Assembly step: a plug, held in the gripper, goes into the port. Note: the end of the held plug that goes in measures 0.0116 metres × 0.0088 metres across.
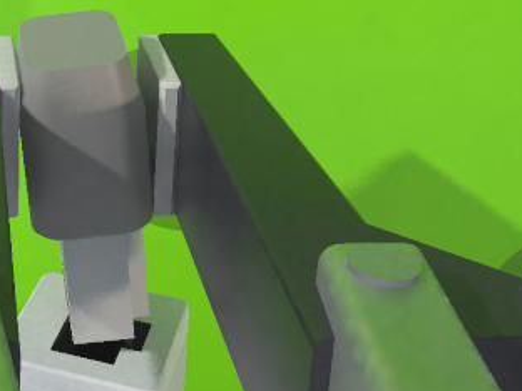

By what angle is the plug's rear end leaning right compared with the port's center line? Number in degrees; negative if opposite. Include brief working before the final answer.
Tip at [97, 308]
30 mm back along its center line: [74, 72]
If it were straight, that would be at [106, 61]
The difference has a component of 31.0 px left
At about 9.66 px/mm, that's 31.0 / 9.66 = 3.2 mm
Its rear end leans asin(3.2 / 30) = 6° that way, so its tip points right
Answer: -6

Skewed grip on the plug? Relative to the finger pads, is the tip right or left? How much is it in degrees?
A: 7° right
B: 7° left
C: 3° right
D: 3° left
A

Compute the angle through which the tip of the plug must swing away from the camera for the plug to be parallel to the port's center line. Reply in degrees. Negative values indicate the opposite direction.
-5

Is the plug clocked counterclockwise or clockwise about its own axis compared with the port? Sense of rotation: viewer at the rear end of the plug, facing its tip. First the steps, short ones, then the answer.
Across its tip, its midline runs from [58, 312] to [136, 304]
Matched to the port, that would run from [60, 303] to [135, 314]
So it's rolled about 22° counterclockwise
Answer: counterclockwise
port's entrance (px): [96, 326]
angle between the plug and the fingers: 86°
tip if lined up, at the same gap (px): [96, 309]
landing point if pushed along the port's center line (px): [96, 325]
